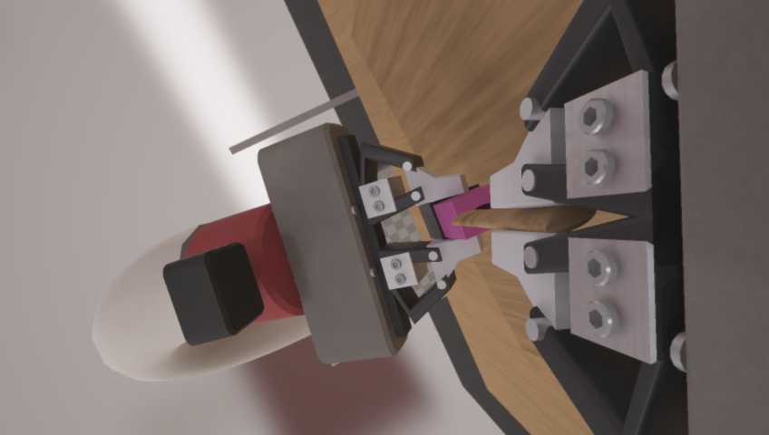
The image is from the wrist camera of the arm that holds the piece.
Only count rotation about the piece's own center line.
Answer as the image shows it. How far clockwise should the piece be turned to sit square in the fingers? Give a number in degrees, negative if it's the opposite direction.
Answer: 21
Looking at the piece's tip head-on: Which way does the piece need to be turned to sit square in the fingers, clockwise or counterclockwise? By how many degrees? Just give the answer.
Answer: 21° counterclockwise
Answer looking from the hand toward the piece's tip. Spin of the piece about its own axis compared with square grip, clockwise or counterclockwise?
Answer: counterclockwise
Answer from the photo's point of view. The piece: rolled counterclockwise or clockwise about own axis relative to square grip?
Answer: counterclockwise
